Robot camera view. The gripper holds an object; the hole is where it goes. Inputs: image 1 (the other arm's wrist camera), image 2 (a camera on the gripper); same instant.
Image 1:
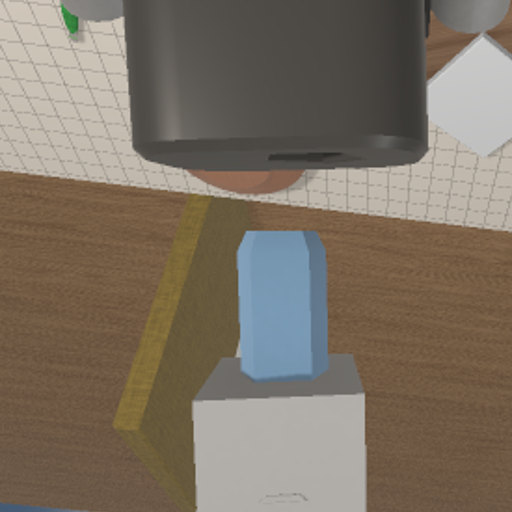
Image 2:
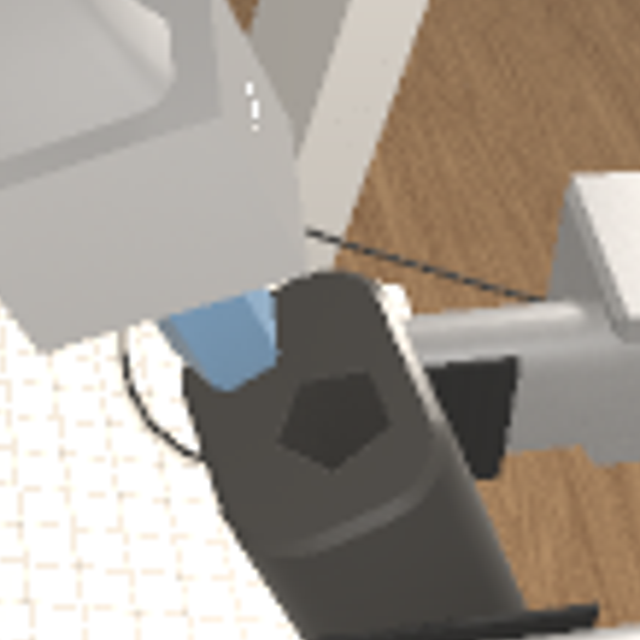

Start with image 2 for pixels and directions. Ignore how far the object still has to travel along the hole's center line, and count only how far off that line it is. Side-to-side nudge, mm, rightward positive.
3.7 mm

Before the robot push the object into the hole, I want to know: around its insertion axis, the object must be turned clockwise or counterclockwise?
Counterclockwise

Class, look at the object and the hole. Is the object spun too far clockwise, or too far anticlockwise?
clockwise

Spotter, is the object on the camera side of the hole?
No

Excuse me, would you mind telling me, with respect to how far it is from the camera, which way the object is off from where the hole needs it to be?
Too far from the camera

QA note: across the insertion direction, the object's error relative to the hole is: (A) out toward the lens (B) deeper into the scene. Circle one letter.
B

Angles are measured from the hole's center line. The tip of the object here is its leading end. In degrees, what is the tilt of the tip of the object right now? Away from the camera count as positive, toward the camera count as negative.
-1.6°
